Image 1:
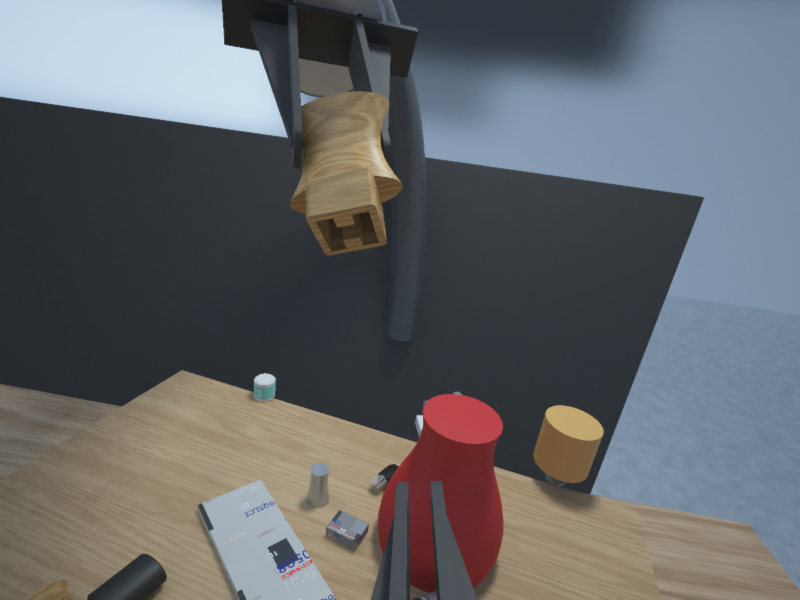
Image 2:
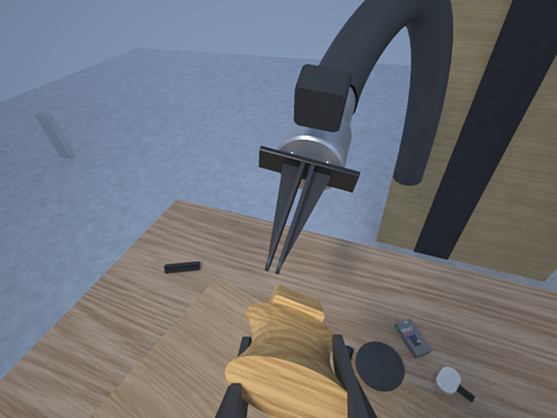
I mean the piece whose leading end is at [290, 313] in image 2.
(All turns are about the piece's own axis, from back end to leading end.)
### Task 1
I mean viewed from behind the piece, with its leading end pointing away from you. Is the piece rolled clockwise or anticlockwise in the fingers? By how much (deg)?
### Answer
clockwise, 24°

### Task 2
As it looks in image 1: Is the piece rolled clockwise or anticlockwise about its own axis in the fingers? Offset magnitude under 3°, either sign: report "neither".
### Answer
anticlockwise

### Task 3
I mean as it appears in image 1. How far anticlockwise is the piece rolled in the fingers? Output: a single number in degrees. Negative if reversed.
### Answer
+24
